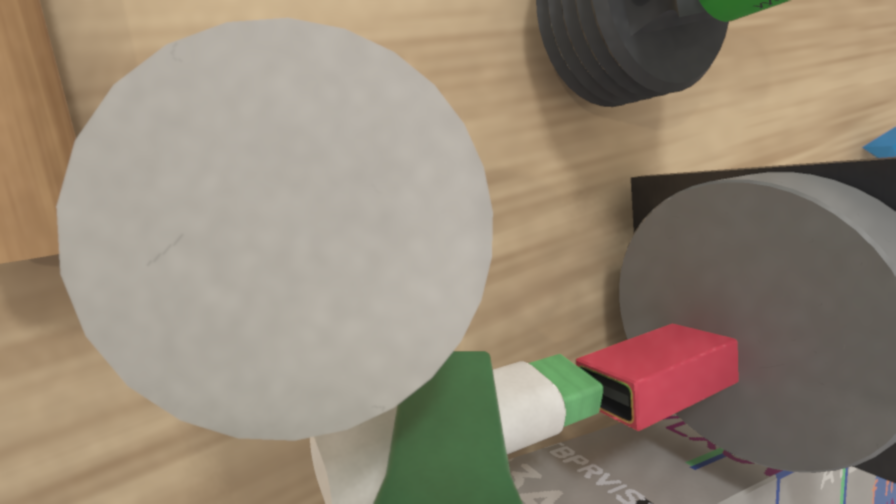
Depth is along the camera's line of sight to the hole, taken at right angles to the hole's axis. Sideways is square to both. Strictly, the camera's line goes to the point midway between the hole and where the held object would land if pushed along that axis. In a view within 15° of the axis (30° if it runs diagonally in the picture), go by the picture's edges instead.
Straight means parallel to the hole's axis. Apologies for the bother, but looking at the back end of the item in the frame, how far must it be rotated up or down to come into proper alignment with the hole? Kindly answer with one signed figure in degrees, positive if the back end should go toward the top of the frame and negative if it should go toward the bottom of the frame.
-1.7°
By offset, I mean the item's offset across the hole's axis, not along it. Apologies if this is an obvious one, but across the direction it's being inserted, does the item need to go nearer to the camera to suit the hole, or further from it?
nearer
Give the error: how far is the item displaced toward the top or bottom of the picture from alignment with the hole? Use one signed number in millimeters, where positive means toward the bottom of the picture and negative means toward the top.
-4 mm
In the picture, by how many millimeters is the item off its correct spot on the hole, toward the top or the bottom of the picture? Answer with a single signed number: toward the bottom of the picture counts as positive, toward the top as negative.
-4 mm
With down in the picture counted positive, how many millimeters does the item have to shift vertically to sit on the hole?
4 mm
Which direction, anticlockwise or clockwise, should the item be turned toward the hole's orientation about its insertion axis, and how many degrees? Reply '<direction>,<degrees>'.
anticlockwise,14.0
